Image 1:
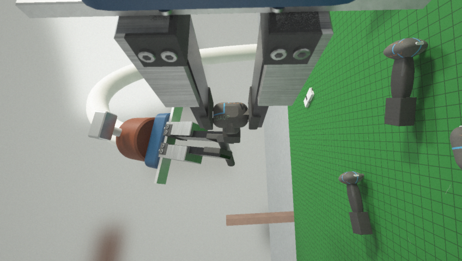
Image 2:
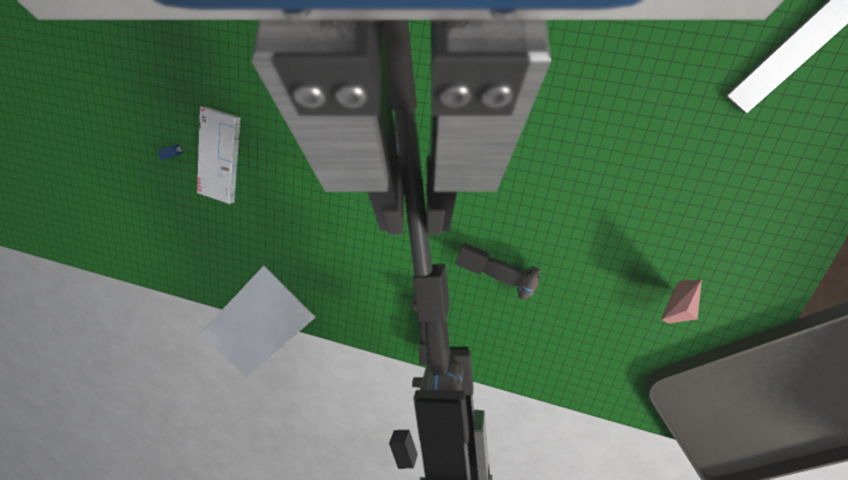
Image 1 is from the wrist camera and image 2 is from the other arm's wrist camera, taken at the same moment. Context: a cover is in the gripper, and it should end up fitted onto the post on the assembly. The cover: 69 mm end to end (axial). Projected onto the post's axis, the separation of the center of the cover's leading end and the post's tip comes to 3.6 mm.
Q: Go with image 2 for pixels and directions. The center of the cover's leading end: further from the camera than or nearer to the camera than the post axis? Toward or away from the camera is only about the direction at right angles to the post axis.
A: further
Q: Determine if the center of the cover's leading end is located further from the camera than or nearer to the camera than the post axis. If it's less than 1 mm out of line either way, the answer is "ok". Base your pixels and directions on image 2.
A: further
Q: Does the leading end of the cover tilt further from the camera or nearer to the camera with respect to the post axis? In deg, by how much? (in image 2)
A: nearer, 2°
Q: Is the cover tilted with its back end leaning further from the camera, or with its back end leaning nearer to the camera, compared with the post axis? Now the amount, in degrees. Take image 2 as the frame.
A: further, 2°
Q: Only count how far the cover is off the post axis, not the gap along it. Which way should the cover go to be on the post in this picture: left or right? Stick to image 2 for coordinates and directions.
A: left
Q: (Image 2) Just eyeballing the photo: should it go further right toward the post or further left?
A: It should go further left.
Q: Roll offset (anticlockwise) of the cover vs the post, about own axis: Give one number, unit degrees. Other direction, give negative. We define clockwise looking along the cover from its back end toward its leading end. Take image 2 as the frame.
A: 1
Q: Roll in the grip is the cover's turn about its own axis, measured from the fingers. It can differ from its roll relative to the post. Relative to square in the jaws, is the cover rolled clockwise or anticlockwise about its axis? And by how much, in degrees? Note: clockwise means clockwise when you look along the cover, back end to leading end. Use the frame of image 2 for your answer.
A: 0°
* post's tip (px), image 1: (221, 138)
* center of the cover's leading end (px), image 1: (232, 136)
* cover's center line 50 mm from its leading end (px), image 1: (230, 120)
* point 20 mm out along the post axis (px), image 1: (219, 133)
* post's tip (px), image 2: (423, 271)
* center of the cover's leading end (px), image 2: (429, 270)
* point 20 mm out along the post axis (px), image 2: (427, 311)
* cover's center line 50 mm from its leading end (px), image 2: (439, 359)
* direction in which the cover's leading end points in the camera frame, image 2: [-0.11, -0.95, -0.29]
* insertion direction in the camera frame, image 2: [-0.11, -0.96, -0.26]
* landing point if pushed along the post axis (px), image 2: (428, 263)
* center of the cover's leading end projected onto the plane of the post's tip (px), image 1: (232, 137)
